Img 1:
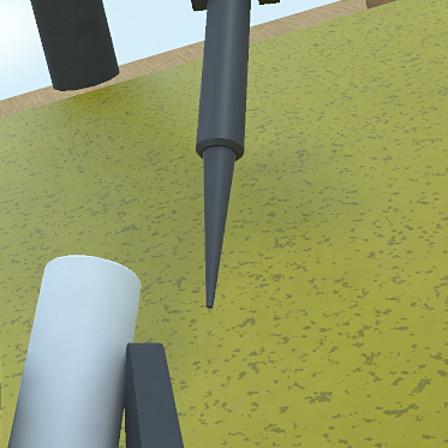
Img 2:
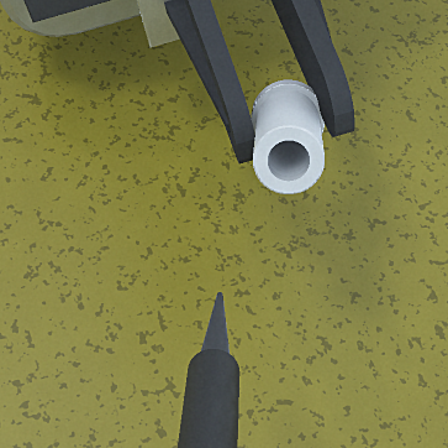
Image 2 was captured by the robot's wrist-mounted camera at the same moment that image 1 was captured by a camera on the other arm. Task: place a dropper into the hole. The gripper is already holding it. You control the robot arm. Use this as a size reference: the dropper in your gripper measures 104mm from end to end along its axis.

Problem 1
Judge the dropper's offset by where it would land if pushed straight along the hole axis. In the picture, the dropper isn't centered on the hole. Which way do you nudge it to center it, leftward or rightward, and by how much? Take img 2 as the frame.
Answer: Rightward, 12.7 mm
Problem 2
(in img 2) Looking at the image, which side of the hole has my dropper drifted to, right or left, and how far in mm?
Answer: Left, 12.7 mm
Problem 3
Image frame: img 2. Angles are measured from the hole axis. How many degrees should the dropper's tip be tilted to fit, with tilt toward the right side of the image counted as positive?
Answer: 2°
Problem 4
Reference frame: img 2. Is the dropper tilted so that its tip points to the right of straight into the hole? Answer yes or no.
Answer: no
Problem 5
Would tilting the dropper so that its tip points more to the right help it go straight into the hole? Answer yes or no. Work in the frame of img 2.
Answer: yes
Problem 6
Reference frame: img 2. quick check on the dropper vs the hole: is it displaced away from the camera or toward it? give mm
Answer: away from the camera, 29.2 mm
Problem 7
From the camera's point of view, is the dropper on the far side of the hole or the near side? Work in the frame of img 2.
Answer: The far side
